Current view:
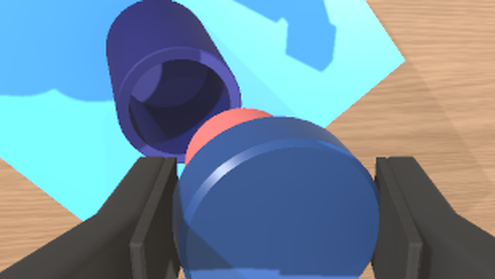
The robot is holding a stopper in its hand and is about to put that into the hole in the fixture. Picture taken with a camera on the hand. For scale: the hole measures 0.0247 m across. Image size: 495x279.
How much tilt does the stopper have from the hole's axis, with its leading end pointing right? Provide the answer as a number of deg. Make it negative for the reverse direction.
-1
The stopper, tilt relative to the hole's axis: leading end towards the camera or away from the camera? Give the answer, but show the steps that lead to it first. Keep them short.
If it were straight, the stopper would be seen about 30° from end-on
It's seen about 27° from end-on
Its rear end leans 30 - 27 = 3° towards the camera, so its leading end points away from the camera
Final answer: Away
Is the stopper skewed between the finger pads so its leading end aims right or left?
Left
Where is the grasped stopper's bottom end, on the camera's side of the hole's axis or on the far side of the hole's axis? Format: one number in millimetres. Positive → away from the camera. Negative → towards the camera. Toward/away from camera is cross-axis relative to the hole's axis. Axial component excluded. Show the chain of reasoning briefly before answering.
Leading end at [241, 161], hole at [180, 108]
Gap along the axis ≈ 35.8 mm
Pushed straight in, it lands at [208, 95]
Its miss has a component of 1.7 px towards the camera
Scale that way ≈ 3.85 px/mm
Offset = 1.7 / 3.85 = 0.4 mm
Final answer: -0.4
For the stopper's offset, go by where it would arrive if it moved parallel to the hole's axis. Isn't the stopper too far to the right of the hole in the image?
Yes
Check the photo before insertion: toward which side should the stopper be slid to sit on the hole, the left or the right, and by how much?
The left, 7.5 mm
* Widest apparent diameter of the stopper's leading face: 112 px
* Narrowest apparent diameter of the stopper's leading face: 100 px
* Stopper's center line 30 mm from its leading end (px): [283, 235]
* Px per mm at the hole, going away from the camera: 3.8
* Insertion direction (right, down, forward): [-0.26, -0.52, 0.81]
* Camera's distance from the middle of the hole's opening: 16.6 cm
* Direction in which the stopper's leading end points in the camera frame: [-0.27, -0.47, 0.84]
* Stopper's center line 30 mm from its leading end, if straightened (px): [282, 244]
